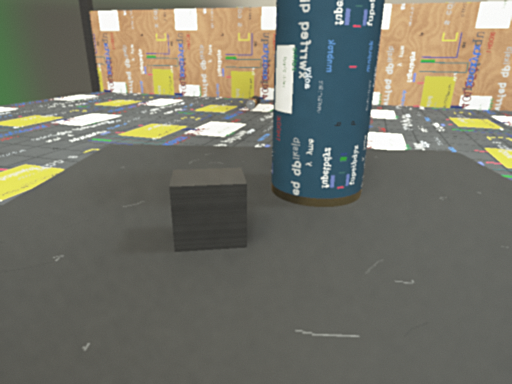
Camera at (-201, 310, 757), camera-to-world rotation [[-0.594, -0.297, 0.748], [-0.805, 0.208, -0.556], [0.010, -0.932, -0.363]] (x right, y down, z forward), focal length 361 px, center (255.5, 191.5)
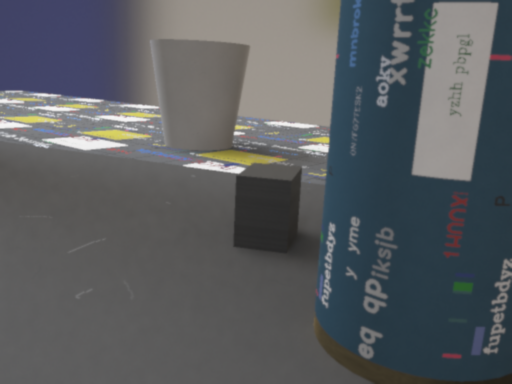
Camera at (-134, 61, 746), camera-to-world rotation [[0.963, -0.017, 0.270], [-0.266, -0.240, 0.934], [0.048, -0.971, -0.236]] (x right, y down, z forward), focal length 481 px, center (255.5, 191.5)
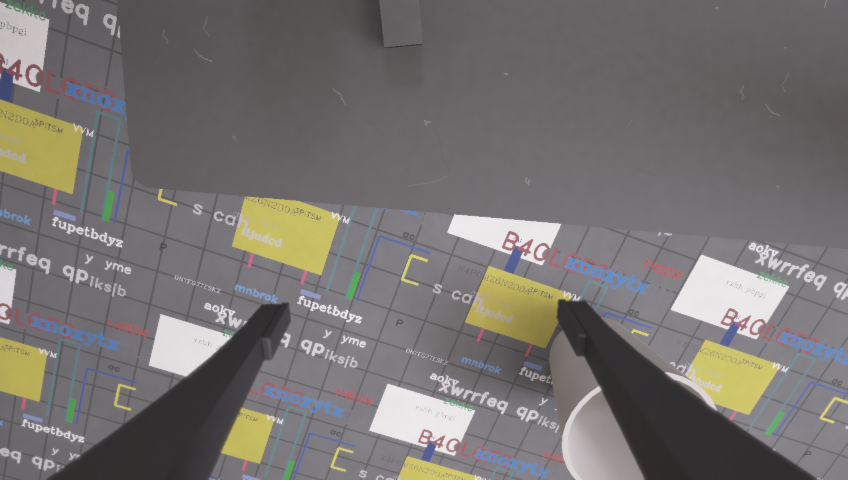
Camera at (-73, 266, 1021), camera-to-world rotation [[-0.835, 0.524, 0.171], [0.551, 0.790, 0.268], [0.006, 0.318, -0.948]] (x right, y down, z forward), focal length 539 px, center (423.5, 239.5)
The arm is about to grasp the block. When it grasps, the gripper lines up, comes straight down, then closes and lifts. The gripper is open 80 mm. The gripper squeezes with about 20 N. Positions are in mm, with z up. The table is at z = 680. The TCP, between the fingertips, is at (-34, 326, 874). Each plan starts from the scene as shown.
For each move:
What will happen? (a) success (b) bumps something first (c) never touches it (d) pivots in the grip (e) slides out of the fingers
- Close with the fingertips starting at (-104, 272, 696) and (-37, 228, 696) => a
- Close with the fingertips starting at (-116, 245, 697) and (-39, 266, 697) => e
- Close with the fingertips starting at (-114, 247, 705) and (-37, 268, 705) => e
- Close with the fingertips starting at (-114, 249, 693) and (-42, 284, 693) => c
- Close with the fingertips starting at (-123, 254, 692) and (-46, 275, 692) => c
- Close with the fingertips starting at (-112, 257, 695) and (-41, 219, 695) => a
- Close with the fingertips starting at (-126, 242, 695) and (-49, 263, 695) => e
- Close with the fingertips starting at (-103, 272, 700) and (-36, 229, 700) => a
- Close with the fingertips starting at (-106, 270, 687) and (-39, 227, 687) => a
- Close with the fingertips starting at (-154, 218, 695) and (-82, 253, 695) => b
